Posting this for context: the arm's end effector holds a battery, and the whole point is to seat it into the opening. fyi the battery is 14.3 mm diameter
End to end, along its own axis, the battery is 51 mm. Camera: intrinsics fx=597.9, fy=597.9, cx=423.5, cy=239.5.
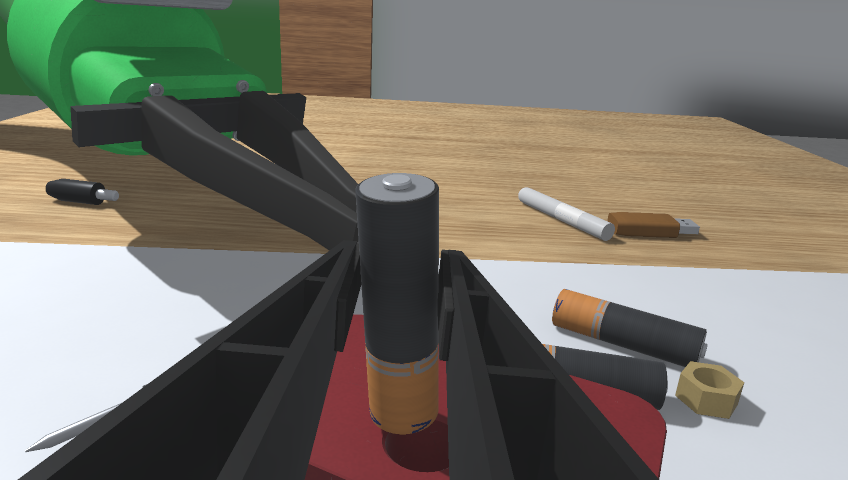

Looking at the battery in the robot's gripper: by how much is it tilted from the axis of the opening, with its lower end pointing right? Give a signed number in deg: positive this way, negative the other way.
+3
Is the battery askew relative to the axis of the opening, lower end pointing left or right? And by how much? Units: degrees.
right, 3°
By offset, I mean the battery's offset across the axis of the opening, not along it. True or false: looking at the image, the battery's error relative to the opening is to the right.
False
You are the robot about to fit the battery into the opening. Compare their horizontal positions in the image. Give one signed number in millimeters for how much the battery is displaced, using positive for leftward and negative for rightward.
+4.5 mm
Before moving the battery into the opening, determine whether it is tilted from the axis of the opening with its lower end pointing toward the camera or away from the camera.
away
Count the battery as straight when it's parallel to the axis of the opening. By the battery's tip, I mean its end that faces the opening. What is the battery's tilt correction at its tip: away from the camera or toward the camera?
The tip needs 5° toward the camera.
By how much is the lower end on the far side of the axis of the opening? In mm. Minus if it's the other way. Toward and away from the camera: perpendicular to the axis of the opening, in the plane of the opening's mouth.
+4.9
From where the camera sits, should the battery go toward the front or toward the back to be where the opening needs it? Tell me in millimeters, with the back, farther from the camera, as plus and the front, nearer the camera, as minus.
-4.9 mm
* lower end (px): [404, 410]
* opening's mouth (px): [424, 441]
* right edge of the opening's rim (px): [463, 443]
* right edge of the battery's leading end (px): [438, 410]
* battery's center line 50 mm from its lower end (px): [397, 186]
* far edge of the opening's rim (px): [425, 415]
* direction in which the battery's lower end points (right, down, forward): [0.01, 0.89, 0.45]
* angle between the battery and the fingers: 82°
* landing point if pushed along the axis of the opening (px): [403, 423]
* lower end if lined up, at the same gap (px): [425, 427]
